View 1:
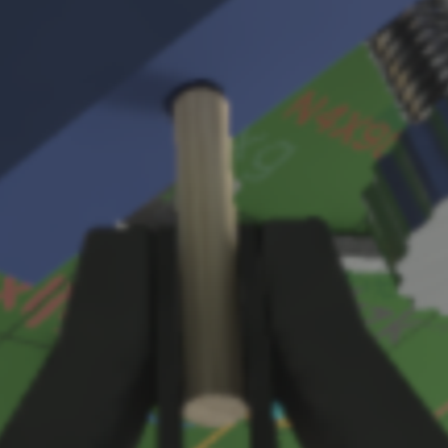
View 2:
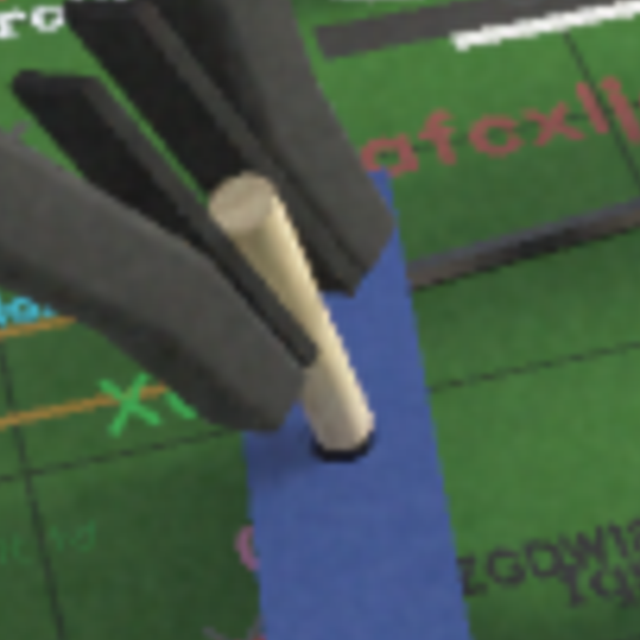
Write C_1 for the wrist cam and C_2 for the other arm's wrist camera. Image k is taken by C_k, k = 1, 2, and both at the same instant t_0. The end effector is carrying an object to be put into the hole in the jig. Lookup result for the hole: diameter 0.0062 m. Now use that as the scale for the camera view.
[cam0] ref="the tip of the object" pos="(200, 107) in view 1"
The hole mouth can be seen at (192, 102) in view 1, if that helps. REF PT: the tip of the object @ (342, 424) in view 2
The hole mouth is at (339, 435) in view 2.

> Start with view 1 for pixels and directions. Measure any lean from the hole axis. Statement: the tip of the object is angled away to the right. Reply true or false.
true

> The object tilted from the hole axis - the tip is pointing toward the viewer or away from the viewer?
Away

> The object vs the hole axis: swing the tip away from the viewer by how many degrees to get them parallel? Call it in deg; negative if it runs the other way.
-7
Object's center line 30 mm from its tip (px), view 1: (211, 344)
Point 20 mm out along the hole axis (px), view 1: (253, 250)
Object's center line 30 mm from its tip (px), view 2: (265, 252)
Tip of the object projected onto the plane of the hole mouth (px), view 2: (343, 431)
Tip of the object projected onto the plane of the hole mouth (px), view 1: (198, 101)
